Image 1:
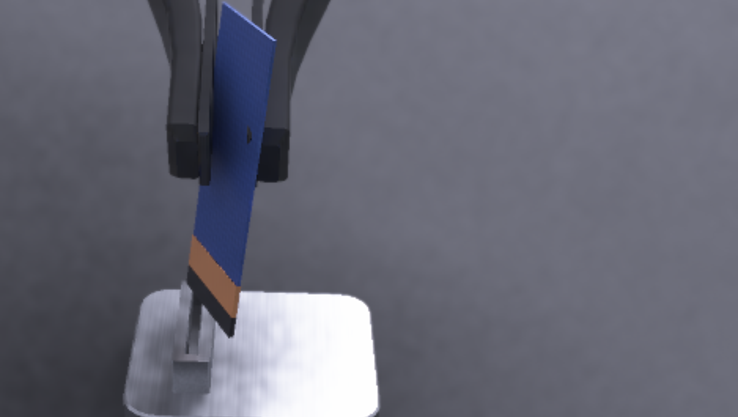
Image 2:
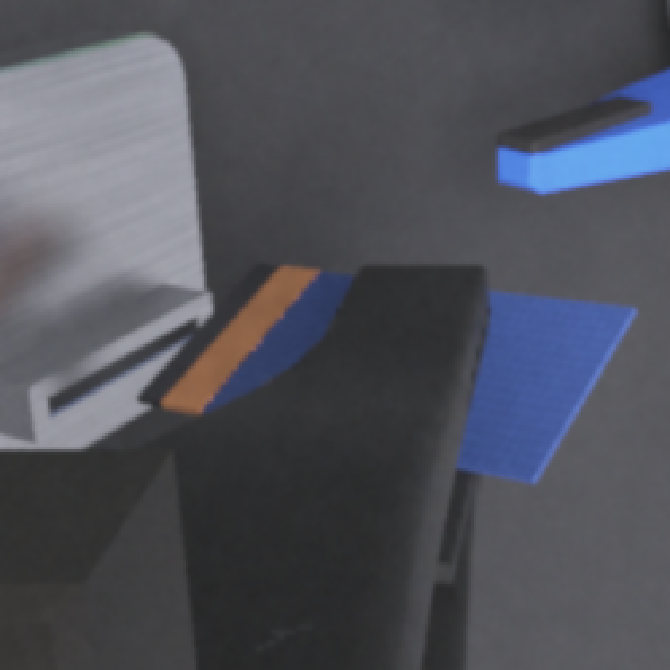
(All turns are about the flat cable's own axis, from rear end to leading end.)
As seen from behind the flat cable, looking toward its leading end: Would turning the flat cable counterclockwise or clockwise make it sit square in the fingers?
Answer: Clockwise
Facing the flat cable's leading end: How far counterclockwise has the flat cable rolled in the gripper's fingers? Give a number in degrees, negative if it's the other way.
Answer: -24
